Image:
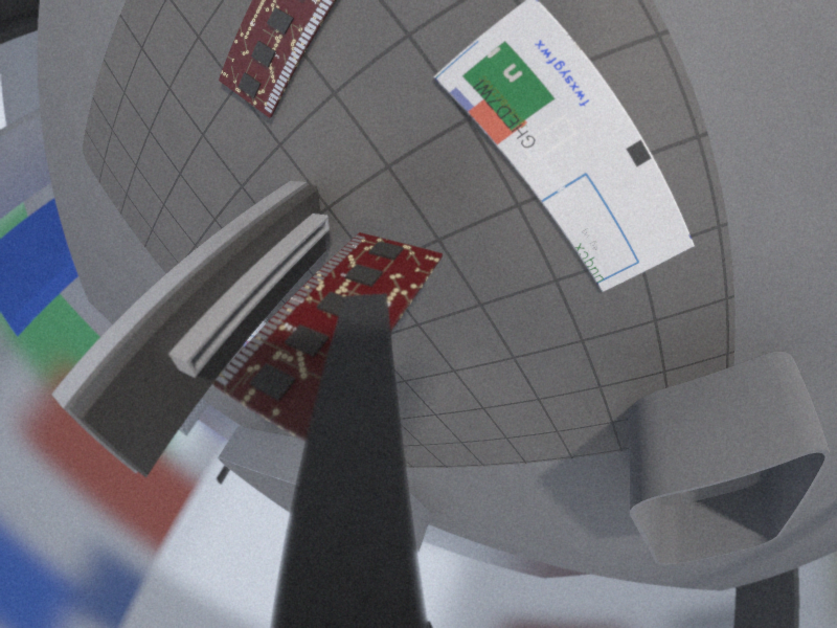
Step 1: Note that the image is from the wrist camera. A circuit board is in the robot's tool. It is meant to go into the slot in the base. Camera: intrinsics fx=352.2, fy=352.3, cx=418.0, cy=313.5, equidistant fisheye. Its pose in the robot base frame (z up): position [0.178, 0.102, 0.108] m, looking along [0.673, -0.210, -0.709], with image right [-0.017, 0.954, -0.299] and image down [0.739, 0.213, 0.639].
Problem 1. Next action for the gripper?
Tilt the circuit board's back end 5° up in the image and 4° away from the camera, pivoting on its leading end. Twist it 2° clockwise, as seen from its back end. Move the circuit board 2.6 mm up in the image and 0.7 mm away from the camera. Then slide it straight in.
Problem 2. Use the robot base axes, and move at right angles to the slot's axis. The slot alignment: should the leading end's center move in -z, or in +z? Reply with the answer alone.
-z
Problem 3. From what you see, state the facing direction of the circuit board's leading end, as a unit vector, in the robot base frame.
[-0.01, -0.99, -0.12]
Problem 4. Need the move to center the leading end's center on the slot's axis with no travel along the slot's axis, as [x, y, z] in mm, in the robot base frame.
[-1.4, 0.0, -2.4]
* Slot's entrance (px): (270, 280)
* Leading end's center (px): (295, 295)
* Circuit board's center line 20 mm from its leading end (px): (353, 315)
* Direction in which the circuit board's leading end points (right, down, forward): [-0.91, -0.30, 0.28]
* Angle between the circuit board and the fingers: 62°
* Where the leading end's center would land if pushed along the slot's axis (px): (267, 288)
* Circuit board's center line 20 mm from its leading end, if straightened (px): (357, 309)
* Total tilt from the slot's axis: 7°
